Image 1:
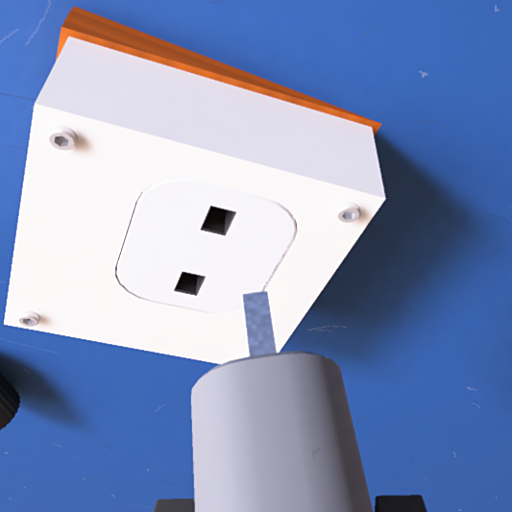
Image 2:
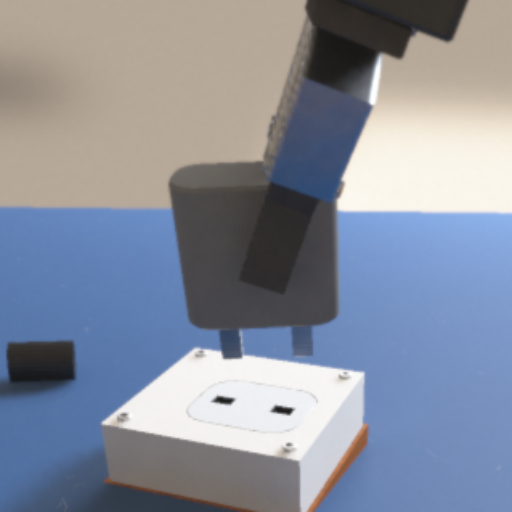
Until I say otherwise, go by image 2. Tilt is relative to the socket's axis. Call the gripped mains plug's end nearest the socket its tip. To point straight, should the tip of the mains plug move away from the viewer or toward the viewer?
toward

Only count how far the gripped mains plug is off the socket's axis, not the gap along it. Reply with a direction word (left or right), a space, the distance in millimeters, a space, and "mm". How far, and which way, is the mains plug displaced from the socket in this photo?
right 5.8 mm

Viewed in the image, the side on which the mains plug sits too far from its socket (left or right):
Right

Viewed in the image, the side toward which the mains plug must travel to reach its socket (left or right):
Left

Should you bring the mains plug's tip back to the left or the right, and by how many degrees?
The left, 2°

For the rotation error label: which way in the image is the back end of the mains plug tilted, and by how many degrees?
Left, 2°

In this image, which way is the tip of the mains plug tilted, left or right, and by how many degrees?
Right, 2 degrees

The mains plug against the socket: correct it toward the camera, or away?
away

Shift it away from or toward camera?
Away

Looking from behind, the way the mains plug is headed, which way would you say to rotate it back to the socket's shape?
Clockwise.

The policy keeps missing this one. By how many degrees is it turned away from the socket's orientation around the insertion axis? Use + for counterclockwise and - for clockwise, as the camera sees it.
21°

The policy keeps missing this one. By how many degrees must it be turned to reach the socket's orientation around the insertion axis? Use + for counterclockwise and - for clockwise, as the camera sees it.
-21°
